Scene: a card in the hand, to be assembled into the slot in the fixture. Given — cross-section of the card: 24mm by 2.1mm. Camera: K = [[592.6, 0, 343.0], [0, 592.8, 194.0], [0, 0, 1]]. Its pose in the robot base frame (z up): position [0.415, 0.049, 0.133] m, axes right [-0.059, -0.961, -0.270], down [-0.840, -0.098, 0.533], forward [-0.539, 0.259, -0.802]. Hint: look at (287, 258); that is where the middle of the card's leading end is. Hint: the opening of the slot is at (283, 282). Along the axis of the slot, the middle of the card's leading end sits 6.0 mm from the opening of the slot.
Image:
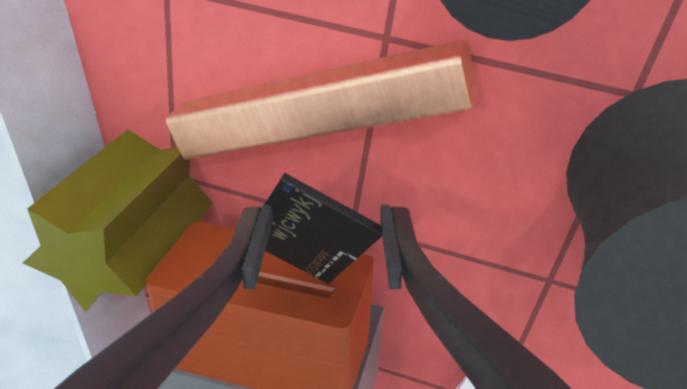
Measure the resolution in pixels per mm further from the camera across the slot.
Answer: 2.7
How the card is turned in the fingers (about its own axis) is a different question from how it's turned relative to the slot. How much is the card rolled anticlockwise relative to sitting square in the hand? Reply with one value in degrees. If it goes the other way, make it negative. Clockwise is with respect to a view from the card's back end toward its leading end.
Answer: -21
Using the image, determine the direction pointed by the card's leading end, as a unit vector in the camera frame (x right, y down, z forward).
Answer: [-0.38, 0.44, 0.81]
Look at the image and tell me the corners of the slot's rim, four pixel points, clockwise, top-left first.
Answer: (240, 269), (331, 289), (328, 296), (236, 276)
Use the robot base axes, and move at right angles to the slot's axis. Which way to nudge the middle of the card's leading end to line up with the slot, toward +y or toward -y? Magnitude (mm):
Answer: +y, 0.2 mm
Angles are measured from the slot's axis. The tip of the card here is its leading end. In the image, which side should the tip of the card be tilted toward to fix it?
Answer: Right
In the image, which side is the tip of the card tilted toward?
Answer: Left
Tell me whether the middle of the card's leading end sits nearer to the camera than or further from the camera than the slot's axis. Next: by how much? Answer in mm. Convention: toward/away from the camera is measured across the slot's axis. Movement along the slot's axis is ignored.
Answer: Further, 2.1 mm
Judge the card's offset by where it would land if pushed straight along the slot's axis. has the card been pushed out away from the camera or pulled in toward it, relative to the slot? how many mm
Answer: pushed out away from the camera, 2.1 mm
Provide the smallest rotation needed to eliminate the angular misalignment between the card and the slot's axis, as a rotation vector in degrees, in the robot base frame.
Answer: [2, 19, 28]
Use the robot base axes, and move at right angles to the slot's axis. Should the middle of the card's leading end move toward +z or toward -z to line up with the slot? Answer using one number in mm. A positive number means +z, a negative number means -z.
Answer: +2.4
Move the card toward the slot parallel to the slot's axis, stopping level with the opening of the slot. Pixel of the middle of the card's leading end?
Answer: (287, 276)
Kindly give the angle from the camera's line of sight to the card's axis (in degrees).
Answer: 27°
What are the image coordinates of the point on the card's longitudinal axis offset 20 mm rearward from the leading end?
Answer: (314, 227)
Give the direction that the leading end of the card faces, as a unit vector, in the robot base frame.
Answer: [-0.78, 0.53, -0.32]
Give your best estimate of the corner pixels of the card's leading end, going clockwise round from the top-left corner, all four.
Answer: (245, 232), (330, 277), (327, 284), (242, 239)
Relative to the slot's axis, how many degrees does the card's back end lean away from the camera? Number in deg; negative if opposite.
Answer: -29
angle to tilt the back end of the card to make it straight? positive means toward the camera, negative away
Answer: -29°
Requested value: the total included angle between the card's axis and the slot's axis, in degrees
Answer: 34°
